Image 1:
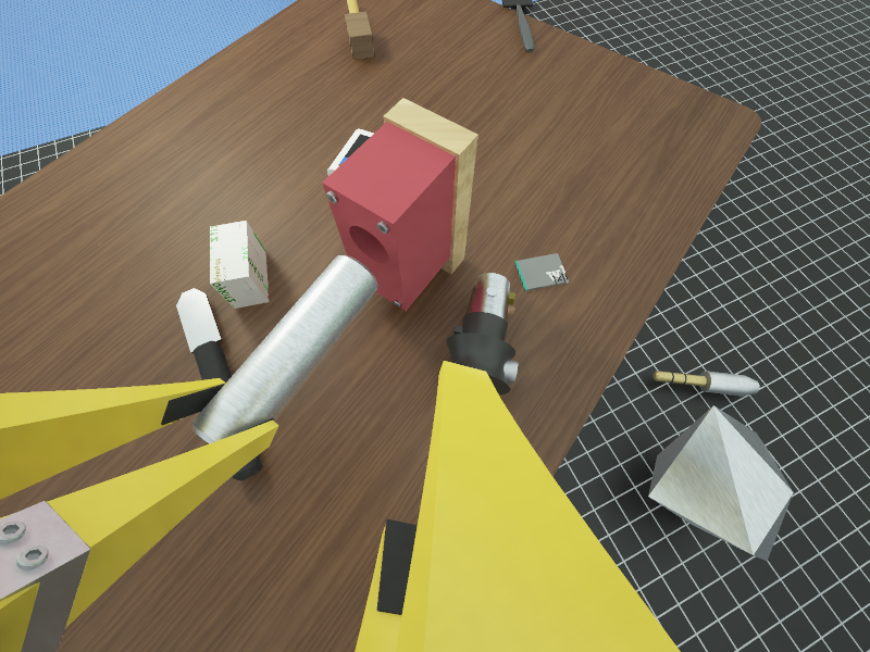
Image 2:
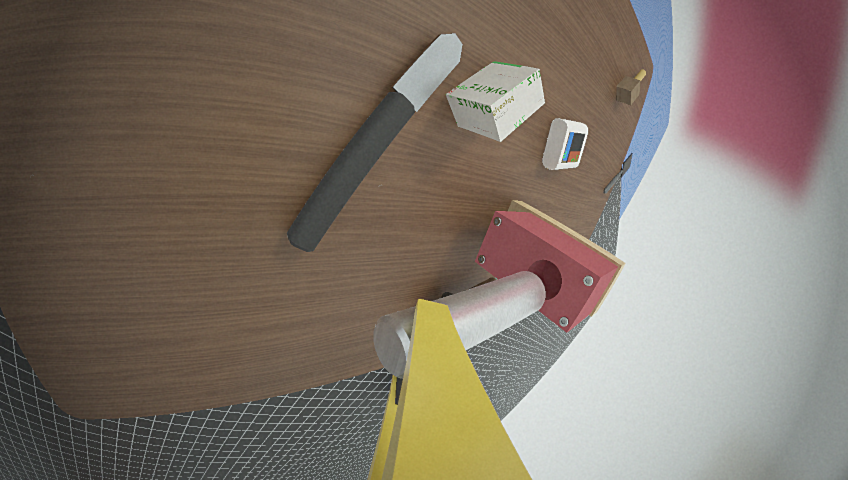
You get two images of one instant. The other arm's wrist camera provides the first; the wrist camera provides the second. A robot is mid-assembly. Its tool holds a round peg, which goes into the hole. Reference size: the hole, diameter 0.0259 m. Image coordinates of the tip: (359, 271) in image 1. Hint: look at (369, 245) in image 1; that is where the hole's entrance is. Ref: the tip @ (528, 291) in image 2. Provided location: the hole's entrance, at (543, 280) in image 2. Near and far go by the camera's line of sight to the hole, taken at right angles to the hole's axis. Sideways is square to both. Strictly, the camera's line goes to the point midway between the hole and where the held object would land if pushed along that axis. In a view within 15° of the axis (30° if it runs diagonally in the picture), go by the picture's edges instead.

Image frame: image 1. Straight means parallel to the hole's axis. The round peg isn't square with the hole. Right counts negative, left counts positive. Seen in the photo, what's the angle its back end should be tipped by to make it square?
2.4°
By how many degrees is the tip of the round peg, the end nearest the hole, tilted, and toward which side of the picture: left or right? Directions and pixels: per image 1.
2.4° to the left
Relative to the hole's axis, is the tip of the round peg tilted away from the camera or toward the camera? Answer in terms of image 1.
Away
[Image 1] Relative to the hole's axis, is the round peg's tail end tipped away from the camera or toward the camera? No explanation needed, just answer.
Toward
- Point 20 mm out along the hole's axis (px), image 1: (344, 272)
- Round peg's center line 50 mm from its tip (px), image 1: (293, 349)
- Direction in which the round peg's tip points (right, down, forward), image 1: [0.53, -0.77, 0.36]
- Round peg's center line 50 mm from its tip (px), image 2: (474, 315)
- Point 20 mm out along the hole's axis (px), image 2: (528, 285)
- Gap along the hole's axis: 15.0 mm
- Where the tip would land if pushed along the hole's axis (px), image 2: (539, 287)
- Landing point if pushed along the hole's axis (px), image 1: (377, 250)
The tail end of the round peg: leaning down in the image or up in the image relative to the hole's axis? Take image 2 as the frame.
Down
